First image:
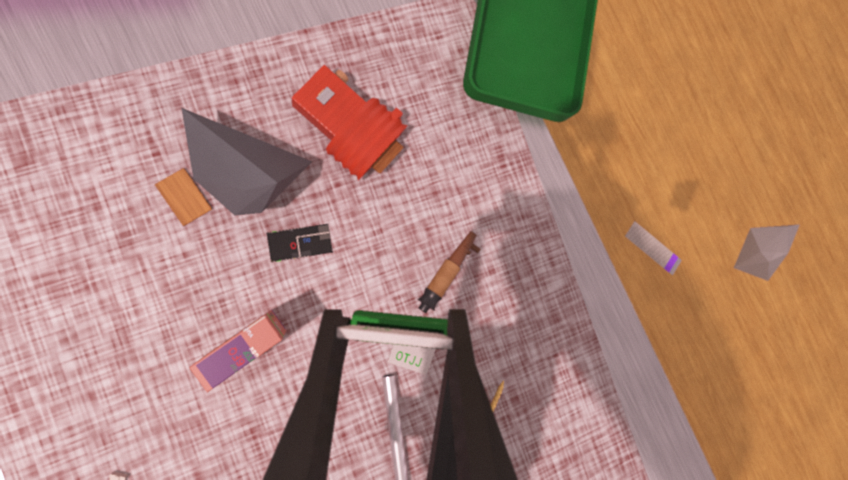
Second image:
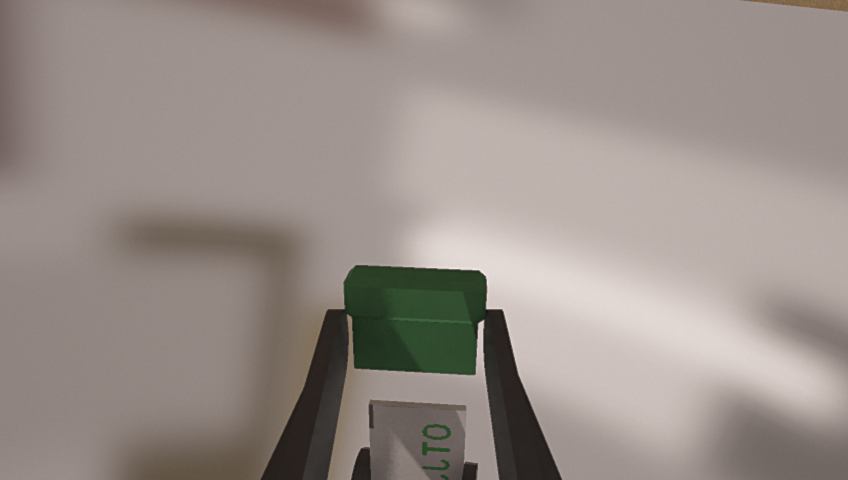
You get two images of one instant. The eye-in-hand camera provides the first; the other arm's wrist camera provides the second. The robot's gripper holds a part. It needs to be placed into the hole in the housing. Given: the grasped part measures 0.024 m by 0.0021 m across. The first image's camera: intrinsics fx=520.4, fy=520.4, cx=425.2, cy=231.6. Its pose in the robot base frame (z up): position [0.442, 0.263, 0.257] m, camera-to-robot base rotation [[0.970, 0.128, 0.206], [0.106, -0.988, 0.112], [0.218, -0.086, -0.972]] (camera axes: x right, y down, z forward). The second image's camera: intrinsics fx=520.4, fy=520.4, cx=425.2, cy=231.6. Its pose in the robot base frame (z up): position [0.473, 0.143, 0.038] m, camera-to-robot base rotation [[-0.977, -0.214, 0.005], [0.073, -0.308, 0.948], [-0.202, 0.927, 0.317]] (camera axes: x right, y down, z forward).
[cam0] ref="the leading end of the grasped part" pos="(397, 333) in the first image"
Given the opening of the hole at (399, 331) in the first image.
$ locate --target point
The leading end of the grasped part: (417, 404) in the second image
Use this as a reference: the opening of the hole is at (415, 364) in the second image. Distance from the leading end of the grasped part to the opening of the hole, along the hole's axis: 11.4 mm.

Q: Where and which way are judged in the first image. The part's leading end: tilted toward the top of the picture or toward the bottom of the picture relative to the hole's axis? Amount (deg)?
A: 0°
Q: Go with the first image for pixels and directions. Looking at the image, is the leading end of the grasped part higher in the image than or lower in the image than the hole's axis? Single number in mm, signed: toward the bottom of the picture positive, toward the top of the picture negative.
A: 0.2
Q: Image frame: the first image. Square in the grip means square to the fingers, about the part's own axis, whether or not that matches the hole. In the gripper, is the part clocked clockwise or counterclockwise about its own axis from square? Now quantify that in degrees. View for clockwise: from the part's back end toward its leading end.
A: clockwise, 6°
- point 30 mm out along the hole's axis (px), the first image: (398, 336)
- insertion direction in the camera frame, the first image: [-0.04, 0.15, 0.99]
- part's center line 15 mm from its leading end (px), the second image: (417, 452)
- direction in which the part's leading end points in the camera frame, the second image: [0.01, -0.93, -0.36]
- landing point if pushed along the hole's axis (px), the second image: (417, 365)
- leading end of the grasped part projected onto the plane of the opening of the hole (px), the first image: (397, 331)
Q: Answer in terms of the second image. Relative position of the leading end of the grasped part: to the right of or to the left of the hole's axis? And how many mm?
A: right, 0.6 mm
